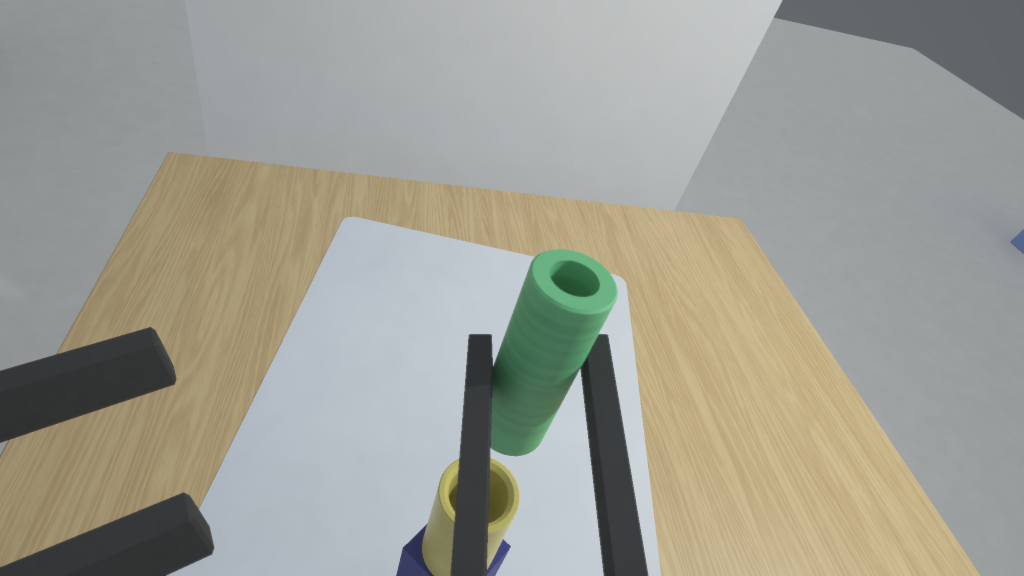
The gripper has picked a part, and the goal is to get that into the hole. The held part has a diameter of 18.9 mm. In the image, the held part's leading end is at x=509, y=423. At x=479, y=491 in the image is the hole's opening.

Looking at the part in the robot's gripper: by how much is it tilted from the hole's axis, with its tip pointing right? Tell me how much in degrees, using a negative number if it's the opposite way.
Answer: -1
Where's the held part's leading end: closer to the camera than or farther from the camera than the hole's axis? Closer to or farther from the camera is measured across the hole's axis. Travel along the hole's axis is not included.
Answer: Closer
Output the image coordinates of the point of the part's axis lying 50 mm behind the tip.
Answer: x=569, y=291
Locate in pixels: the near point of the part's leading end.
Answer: x=498, y=452
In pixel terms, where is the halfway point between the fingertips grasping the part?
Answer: x=537, y=350
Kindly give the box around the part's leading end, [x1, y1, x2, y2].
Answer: [475, 394, 544, 456]
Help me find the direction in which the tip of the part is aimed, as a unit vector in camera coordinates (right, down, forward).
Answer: [-0.25, 0.71, 0.66]
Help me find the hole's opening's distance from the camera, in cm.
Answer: 19.2 cm
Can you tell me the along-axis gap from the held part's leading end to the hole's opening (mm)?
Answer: 42.2 mm
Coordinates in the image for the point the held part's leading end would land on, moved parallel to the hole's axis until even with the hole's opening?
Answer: x=480, y=498
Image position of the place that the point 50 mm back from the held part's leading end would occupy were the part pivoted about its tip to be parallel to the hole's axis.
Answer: x=563, y=289
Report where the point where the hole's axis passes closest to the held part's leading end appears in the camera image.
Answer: x=509, y=416
